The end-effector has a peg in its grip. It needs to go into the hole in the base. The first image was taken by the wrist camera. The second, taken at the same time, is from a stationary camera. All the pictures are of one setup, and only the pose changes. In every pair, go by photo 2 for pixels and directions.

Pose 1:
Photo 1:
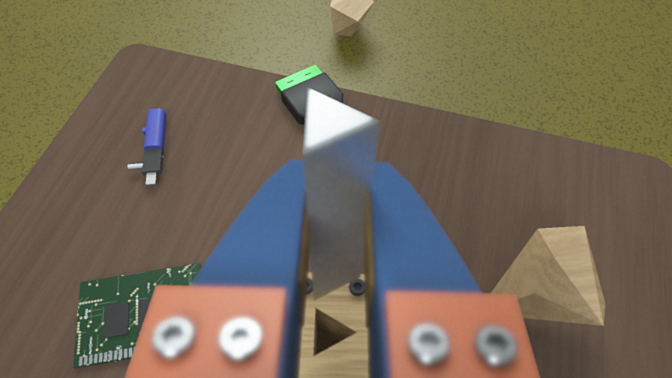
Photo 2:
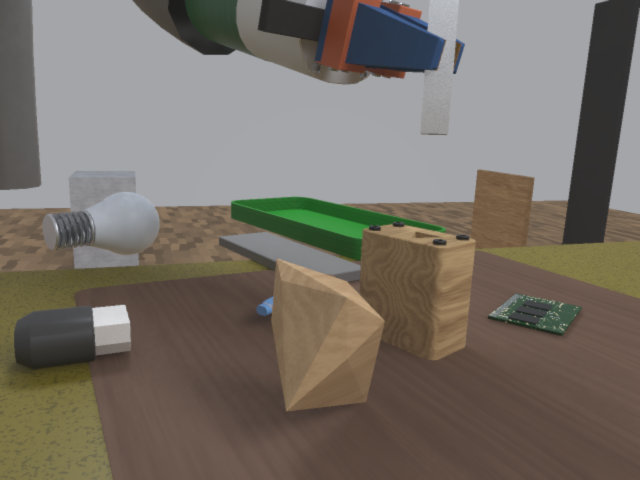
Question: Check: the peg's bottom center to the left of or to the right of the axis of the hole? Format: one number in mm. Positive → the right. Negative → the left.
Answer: -0.5

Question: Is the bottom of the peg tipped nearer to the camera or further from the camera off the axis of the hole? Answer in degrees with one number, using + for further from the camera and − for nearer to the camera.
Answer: 0

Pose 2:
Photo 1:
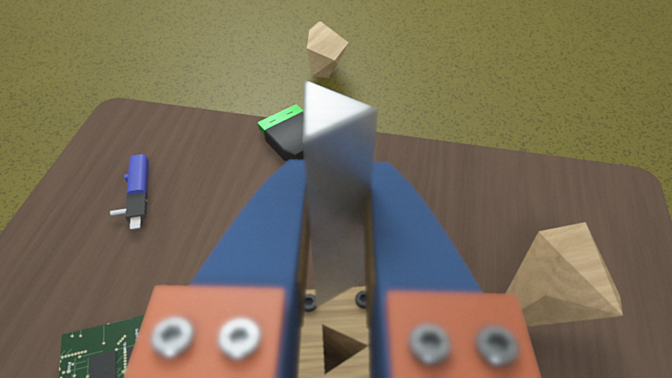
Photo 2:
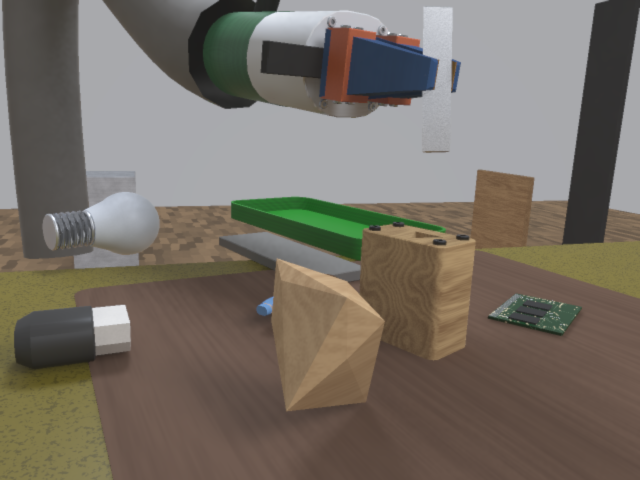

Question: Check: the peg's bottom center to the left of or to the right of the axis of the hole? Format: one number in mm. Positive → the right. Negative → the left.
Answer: +1.2

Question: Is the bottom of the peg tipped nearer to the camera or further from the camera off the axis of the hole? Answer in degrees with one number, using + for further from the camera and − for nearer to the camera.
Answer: -3

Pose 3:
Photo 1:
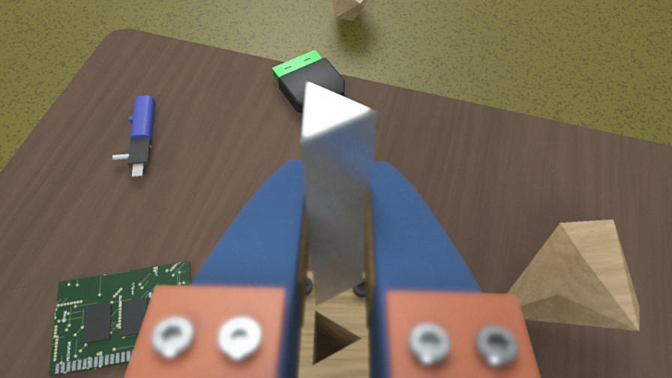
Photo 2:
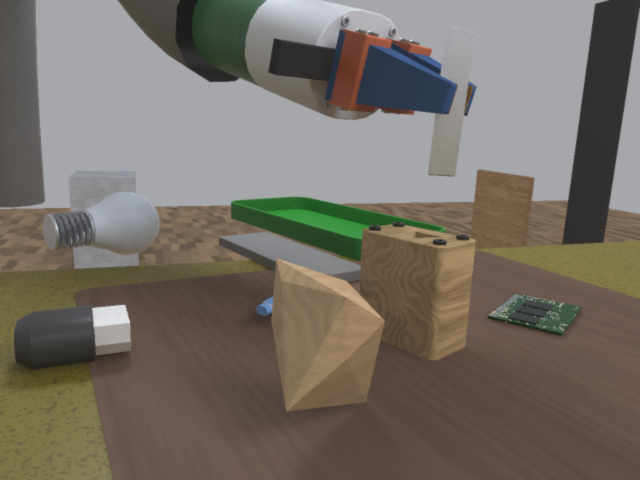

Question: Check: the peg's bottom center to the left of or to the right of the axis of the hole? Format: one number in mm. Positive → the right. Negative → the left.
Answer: +4.1

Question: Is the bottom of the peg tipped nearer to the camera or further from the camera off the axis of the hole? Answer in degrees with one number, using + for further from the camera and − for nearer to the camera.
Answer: +1
